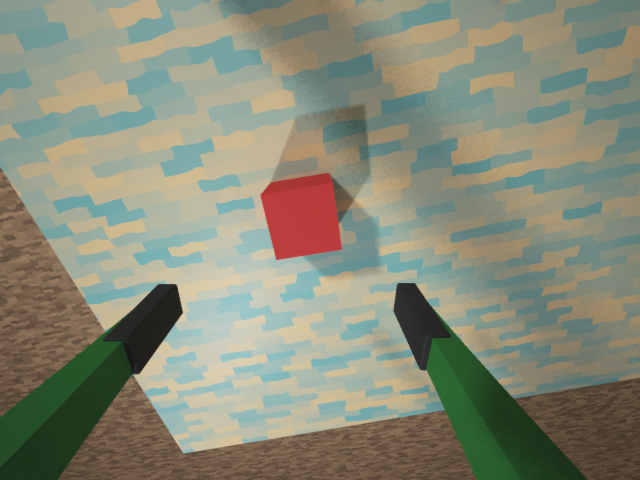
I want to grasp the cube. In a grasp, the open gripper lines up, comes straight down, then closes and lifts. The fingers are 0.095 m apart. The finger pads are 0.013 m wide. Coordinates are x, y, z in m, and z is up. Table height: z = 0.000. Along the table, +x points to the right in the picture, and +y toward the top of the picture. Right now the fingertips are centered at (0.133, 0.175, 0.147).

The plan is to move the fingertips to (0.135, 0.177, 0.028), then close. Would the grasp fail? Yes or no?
No

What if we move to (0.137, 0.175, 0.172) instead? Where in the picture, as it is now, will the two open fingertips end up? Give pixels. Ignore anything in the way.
(160, 338) and (423, 335)

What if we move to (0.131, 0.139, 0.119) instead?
(209, 323) and (370, 321)

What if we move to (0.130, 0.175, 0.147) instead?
(173, 298) and (388, 297)
